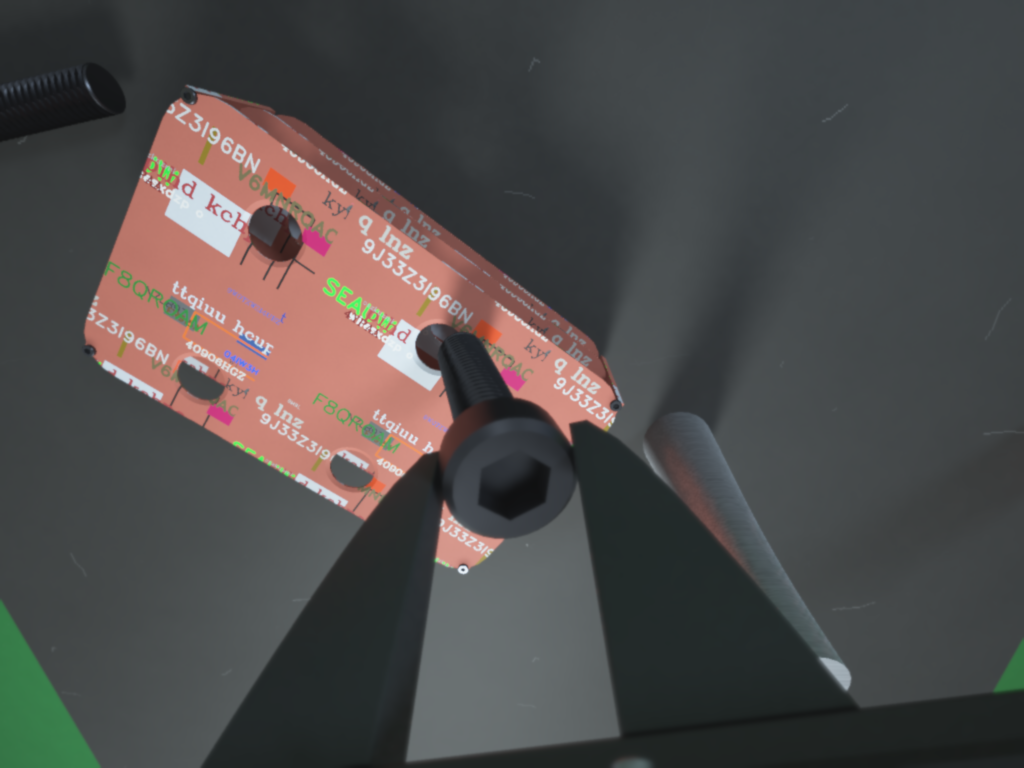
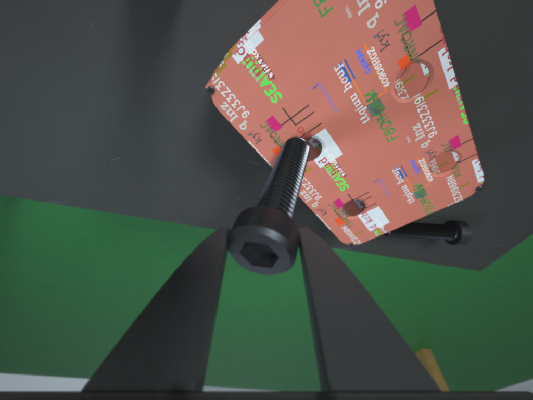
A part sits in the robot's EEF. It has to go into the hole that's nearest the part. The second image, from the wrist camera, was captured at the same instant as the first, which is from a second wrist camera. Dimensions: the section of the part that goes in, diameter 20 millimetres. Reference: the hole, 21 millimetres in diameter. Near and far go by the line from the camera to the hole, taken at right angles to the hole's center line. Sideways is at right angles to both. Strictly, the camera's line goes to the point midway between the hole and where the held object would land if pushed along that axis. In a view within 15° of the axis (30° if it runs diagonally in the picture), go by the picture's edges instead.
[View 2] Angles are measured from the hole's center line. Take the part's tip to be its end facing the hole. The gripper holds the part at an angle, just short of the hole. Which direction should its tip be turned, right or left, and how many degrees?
Left, 14 degrees
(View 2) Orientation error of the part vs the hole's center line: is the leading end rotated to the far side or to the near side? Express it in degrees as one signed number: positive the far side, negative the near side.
6
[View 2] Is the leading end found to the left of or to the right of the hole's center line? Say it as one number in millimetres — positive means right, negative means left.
-8
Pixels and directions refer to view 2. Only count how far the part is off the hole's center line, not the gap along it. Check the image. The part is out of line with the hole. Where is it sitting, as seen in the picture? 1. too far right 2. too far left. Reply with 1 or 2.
2
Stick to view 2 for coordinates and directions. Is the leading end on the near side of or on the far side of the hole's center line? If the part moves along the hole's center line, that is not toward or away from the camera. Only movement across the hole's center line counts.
near side
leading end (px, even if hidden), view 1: (461, 354)
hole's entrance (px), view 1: (439, 348)
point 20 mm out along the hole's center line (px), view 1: (430, 365)
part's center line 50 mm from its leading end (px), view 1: (480, 401)
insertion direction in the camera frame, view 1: [0.04, -0.39, 0.92]
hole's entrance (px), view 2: (308, 150)
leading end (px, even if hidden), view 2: (296, 148)
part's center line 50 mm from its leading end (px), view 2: (282, 189)
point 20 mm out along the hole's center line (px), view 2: (311, 165)
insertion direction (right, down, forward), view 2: [0.00, -0.65, 0.76]
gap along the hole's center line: 4 mm
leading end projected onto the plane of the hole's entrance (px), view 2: (296, 146)
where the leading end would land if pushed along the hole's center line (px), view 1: (463, 351)
